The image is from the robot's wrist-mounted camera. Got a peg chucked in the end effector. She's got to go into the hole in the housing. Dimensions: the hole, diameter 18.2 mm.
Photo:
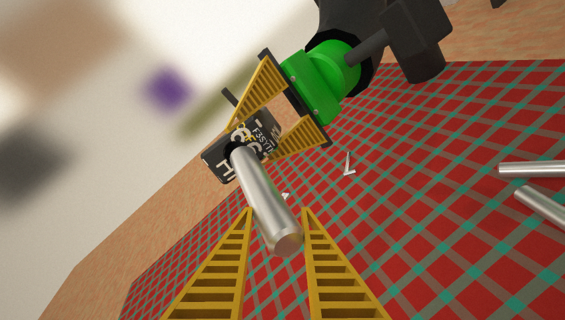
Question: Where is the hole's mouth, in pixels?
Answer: (237, 153)
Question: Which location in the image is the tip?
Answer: (241, 156)
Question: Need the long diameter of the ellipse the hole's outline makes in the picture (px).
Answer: 27 px
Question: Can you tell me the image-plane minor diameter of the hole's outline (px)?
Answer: 24 px
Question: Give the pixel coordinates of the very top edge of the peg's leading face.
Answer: (241, 147)
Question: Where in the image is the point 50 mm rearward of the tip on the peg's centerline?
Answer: (266, 201)
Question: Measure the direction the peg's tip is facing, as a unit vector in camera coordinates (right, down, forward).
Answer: [-0.38, -0.46, 0.80]
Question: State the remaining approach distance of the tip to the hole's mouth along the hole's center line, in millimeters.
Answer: 3.7 mm
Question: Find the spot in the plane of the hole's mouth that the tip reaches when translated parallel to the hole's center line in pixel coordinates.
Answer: (242, 154)
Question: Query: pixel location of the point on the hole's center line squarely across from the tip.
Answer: (235, 155)
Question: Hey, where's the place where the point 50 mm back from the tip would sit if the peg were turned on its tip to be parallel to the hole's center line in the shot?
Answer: (222, 187)
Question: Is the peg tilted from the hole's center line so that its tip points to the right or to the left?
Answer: Left
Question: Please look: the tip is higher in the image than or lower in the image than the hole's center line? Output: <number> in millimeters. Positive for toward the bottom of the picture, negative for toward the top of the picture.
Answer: 0.4
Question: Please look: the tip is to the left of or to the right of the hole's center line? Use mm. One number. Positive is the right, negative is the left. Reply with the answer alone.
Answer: 4.0
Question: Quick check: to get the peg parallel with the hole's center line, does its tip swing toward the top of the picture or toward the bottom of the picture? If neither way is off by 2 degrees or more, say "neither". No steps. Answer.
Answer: Down
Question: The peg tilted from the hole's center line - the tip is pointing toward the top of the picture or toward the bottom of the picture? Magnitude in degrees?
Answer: Up, 12 degrees
